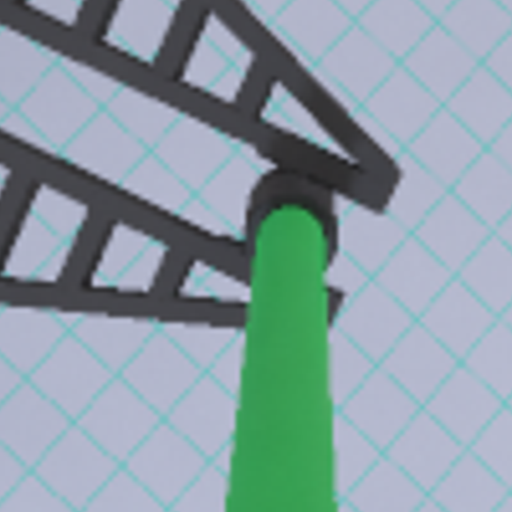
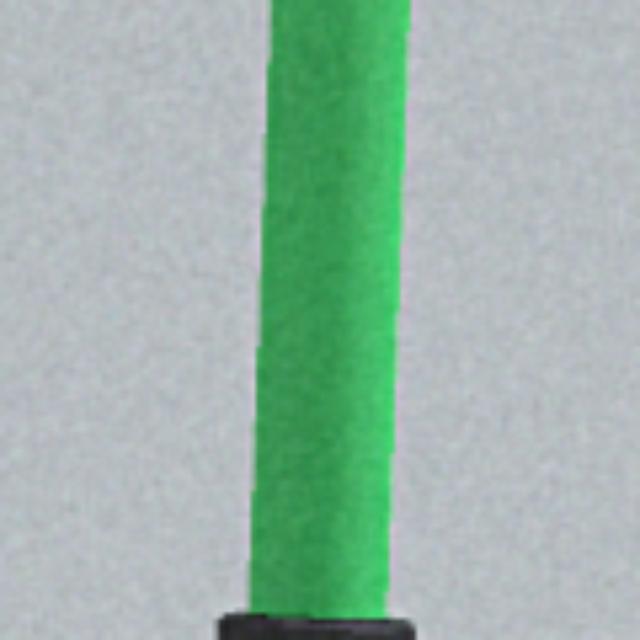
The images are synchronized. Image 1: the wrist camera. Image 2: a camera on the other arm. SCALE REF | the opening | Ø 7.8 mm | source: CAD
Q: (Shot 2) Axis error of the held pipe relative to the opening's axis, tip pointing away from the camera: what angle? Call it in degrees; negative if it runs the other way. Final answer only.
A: 0
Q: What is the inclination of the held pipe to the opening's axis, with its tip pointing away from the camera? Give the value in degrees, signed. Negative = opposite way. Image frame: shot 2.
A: 0
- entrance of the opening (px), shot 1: [290, 240]
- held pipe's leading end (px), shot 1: [290, 240]
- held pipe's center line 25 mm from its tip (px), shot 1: [288, 284]
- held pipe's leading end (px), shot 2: [317, 614]
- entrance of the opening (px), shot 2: [317, 616]
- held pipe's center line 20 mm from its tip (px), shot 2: [331, 240]
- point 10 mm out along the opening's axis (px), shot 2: [324, 430]
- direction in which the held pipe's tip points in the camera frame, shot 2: [-0.04, 1.00, 0.01]
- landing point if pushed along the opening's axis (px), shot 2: [317, 616]
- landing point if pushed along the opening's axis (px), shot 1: [290, 240]
